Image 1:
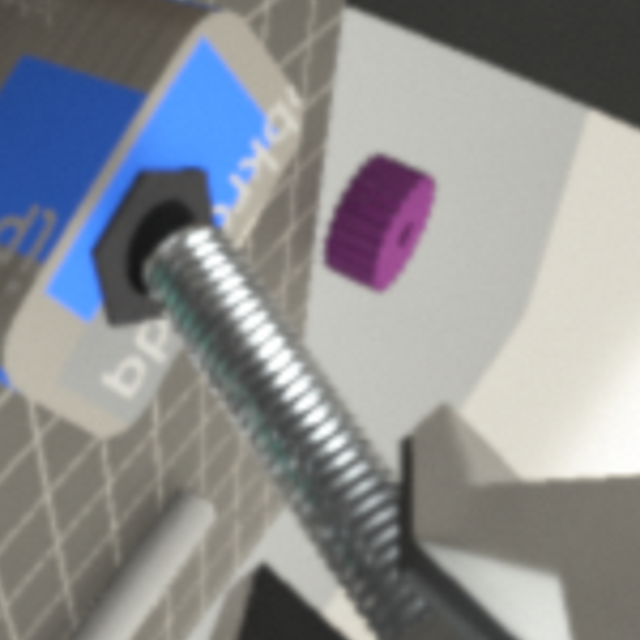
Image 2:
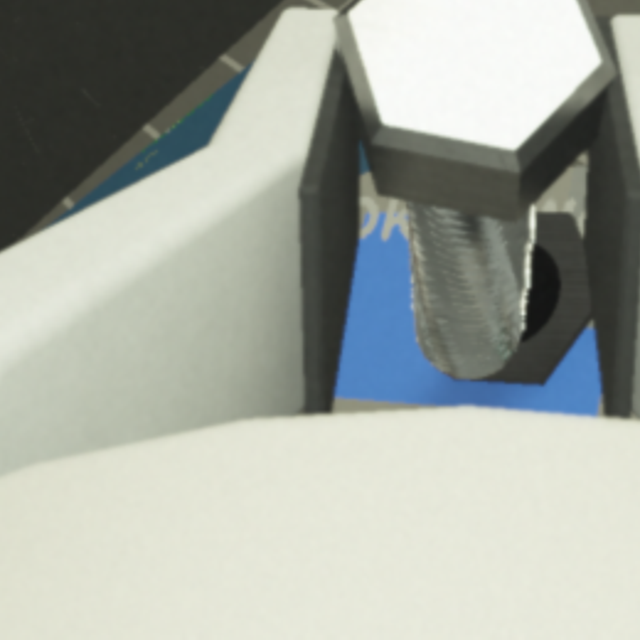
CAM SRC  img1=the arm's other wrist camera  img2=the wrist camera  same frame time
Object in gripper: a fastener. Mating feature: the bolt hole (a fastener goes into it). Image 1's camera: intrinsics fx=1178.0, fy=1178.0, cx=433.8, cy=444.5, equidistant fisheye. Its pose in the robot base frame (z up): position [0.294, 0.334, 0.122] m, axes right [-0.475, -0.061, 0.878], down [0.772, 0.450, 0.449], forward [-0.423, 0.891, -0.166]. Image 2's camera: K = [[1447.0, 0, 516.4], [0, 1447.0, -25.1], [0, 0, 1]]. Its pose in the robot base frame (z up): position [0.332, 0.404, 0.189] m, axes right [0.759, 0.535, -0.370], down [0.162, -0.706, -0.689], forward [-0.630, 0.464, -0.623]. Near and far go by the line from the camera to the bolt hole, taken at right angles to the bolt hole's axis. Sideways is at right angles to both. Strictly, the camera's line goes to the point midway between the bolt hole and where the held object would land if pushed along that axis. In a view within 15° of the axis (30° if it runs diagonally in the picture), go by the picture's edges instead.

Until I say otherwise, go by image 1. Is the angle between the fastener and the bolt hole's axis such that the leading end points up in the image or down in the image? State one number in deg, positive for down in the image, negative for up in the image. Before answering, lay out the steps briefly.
Leading end at (185, 257)
50 mm back along its center line: (414, 599)
If it were straight, that would be at (556, 421)
The difference has a component of 220.8 px down in the image
At about 9.82 px/mm, that's 220.8 / 9.82 = 22.5 mm
Its back end leans asin(22.5 / 50) = 27° that way, so its leading end points up in the image
Answer: -27
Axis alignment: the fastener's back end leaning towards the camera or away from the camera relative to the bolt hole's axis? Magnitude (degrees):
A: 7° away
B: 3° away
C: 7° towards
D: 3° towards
D
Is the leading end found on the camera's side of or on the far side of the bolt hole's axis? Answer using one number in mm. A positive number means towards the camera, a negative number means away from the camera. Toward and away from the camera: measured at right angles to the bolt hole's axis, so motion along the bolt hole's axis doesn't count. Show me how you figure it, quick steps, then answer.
Image 1: leading end at (185, 257), bolt hole at (161, 247)
Image 2: leading end at (468, 329), bolt hole at (509, 292)
Let g be the gap along the axis, d the offset away from image 1's camera, and s the offset downward in image 1
s ≈ -0.1 mm
In image 1 it looks 3.2 mm out along the axis: 0.79 g + 0.61 d = 3.2
In image 2 it looks 6.0 mm across the axis (down is positive): -0.72 d - 0.69 s = 6.0
Solving: g = 10.4 mm, d = -8.2 mm
Answer: +8.2
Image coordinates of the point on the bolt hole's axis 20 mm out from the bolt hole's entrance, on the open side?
(280, 299)
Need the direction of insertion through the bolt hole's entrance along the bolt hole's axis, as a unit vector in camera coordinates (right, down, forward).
[-0.84, -0.40, 0.37]
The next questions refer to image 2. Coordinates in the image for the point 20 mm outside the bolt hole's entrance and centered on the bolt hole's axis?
(432, 227)
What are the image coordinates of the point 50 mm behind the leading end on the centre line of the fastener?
(472, 128)
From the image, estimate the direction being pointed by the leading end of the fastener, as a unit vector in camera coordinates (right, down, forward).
[-0.03, 0.54, 0.84]
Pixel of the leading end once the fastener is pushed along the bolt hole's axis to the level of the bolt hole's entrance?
(508, 359)
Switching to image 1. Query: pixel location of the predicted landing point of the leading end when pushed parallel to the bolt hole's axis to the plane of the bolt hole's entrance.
(124, 231)
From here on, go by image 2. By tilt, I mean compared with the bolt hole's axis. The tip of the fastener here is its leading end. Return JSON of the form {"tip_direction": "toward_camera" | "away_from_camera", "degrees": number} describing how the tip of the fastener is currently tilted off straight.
{"tip_direction": "away_from_camera", "degrees": 22}
